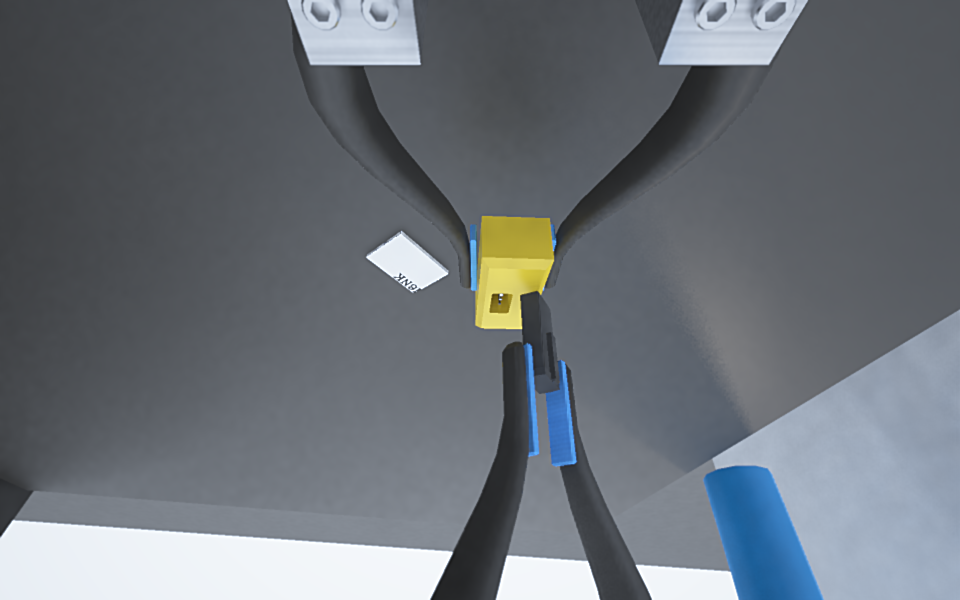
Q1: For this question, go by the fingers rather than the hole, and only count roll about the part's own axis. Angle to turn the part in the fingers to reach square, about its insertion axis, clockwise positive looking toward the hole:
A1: -19°
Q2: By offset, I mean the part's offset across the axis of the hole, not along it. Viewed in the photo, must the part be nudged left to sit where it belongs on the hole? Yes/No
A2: Yes
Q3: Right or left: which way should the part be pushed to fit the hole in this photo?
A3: It should be pushed to the left.
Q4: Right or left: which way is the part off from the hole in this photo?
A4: It's off to the right.
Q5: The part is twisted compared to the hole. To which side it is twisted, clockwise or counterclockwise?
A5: Counterclockwise
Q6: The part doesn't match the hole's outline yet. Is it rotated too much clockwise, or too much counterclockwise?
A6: It's rotated too much counterclockwise.
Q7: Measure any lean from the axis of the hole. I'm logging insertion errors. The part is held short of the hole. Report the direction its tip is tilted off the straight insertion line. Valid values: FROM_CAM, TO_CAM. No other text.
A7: FROM_CAM
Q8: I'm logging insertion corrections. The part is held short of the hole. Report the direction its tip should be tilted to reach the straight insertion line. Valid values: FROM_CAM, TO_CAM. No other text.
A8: TO_CAM
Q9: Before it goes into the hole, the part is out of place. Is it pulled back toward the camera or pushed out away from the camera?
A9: Pulled back
